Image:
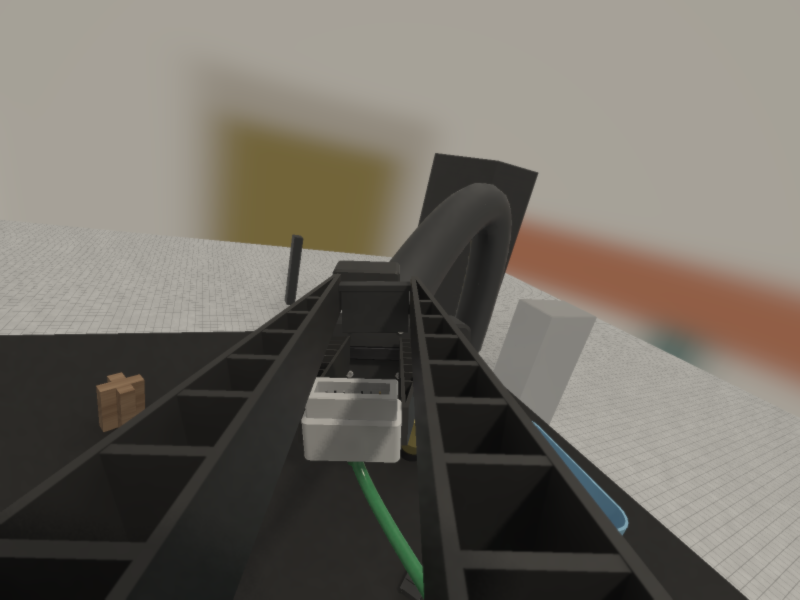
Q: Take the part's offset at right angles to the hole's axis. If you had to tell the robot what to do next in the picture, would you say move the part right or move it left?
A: I'd say move it left.
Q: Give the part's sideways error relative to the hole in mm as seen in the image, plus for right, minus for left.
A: +8.0 mm
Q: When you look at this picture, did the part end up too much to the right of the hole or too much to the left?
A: right
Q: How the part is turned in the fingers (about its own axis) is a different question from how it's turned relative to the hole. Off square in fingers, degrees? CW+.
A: -3.9°
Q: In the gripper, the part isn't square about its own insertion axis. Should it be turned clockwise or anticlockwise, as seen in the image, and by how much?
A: clockwise, 3.9°
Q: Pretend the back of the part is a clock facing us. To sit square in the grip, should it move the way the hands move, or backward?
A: It should move the way the hands move, 3.9°.
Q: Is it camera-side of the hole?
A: No.
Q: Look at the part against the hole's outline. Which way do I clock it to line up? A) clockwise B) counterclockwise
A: A
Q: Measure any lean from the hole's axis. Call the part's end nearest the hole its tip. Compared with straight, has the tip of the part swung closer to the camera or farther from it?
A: closer
